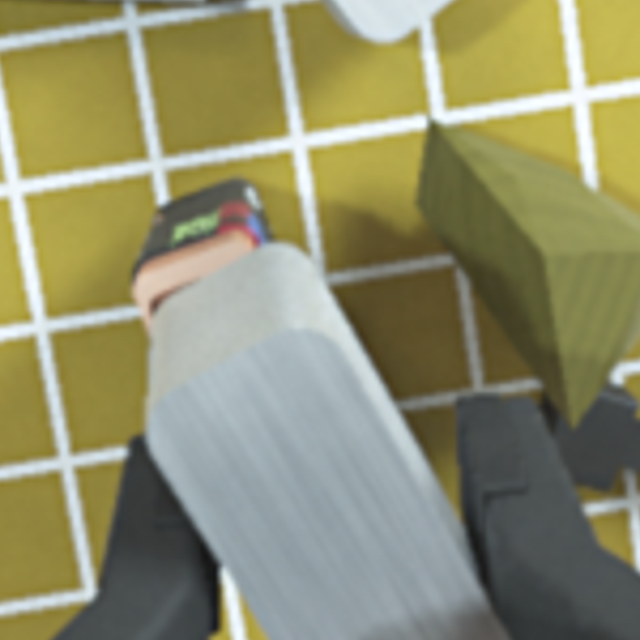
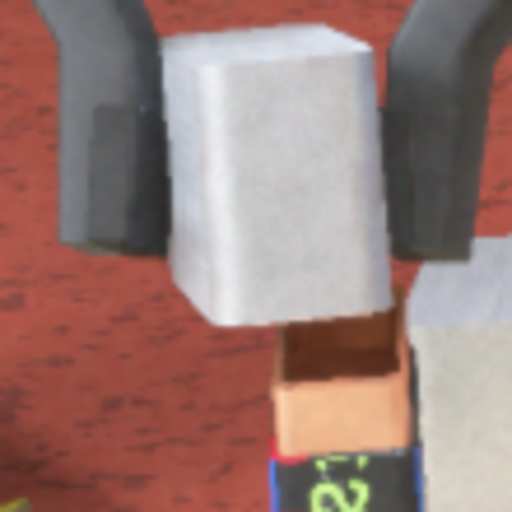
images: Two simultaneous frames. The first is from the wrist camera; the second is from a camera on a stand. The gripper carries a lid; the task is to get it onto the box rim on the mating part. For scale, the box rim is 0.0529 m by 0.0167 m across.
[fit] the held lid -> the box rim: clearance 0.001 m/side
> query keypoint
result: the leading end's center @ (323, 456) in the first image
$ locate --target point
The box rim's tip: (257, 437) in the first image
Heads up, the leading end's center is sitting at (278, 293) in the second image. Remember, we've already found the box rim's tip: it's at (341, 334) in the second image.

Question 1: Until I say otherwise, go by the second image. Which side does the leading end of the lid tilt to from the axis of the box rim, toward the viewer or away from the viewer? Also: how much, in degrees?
6° toward
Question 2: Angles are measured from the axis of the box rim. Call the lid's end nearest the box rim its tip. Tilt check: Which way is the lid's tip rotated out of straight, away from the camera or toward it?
The tip is rotated 6° toward the camera.
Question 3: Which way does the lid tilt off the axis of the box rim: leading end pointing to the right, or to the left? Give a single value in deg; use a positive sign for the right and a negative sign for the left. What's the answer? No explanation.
+1
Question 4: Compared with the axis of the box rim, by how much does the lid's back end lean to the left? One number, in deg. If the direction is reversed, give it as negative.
+1
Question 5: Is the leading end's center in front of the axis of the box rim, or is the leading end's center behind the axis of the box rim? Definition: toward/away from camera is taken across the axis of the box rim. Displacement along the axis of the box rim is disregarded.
behind
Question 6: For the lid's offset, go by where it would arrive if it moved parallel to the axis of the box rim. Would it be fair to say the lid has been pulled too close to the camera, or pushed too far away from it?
pushed
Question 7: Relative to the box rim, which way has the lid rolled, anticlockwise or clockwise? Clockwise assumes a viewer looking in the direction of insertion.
anticlockwise
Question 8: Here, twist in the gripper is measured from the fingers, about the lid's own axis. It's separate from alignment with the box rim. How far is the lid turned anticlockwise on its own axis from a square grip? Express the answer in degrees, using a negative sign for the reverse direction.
+23
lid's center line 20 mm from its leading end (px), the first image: (342, 527)
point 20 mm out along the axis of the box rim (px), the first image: (258, 490)
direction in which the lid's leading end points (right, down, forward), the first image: [-0.09, -0.21, 0.97]
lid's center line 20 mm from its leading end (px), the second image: (267, 140)
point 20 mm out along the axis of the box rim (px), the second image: (331, 183)
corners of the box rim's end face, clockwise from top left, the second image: (280, 291), (405, 282), (407, 381), (272, 391)
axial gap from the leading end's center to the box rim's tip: 0.0051 m
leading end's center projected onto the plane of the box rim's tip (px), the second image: (281, 331)
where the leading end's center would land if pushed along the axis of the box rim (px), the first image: (321, 443)
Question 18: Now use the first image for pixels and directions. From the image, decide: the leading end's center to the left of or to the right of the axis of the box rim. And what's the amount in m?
0.0085 m right
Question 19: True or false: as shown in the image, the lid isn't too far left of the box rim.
True
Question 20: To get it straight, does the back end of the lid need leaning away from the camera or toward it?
Toward the camera
